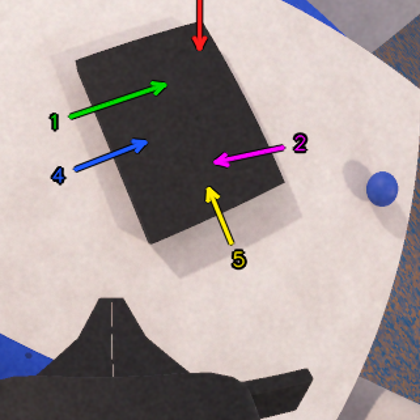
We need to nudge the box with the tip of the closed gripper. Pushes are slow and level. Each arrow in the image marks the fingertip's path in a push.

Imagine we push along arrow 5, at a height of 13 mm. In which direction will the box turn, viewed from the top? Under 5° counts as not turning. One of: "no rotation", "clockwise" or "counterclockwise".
no rotation
